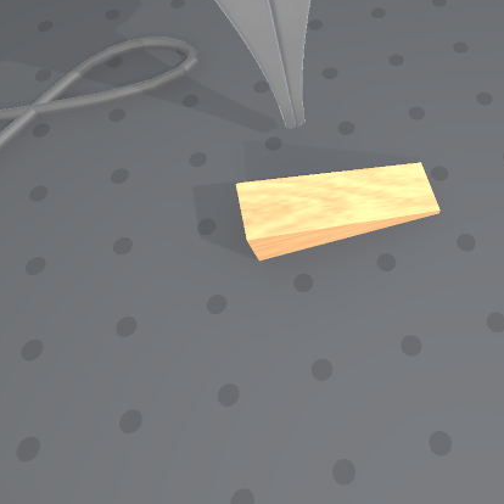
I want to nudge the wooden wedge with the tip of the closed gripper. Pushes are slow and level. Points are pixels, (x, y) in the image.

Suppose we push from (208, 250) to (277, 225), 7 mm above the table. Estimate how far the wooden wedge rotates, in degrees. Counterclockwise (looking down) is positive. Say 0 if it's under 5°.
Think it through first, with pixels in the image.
In the image, it goes mostly right.
The center of mass is at (319, 209).
The push's line passes through the center of mass.
Pushing right, through the center of mass, slides it with almost no turn.
Answer: 0
